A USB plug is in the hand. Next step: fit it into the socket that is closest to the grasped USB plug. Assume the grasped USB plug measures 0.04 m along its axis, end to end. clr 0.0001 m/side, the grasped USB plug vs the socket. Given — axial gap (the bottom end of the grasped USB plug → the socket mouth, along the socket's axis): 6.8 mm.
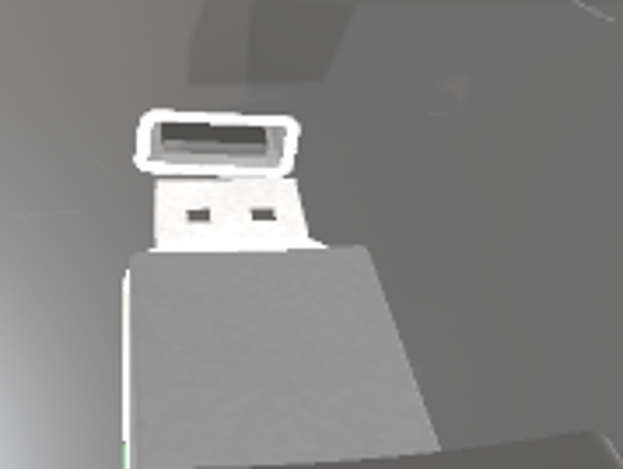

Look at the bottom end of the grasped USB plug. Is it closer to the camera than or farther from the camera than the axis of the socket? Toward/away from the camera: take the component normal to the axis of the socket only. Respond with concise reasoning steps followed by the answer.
Tip at (224, 198), socket at (217, 145)
Gap along the axis ≈ 6.8 mm
Pushed straight in, it lands at (218, 157)
Its miss has a component of 12.7 px farther from the camera
Scale that way ≈ 8.74 px/mm
Offset = 12.7 / 8.74 = 1.5 mm
=> farther
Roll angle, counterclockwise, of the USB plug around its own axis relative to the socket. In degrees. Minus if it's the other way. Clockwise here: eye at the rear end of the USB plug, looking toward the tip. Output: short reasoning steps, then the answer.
Across its tip, its midline runs from (154, 198) to (293, 196)
Matched to the socket, that would run from (154, 194) to (292, 200)
So it's rolled about 4° counterclockwise
=> +4
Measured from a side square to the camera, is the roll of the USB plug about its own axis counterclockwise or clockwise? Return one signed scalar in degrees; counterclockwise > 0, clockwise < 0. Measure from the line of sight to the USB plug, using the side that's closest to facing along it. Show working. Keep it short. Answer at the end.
Across its tip, its midline runs from (154, 198) to (293, 196)
Square to the camera, that would run from (154, 207) to (293, 187)
So it's rolled about 9° clockwise
=> -9
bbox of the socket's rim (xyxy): [146, 119, 287, 168]
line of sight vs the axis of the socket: 33 deg
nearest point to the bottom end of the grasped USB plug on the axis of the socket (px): (223, 185)
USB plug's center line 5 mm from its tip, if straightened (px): (228, 230)
